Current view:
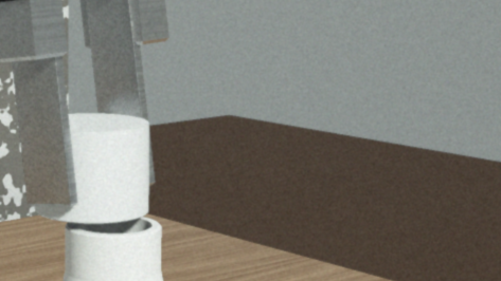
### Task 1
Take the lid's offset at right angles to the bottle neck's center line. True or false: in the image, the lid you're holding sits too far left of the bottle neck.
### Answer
True

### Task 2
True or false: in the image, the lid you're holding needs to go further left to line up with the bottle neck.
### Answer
False

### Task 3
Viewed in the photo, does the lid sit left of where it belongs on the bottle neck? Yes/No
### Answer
Yes

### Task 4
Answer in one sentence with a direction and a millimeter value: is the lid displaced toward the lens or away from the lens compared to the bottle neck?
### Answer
It is displaced 5 mm away from the lens.
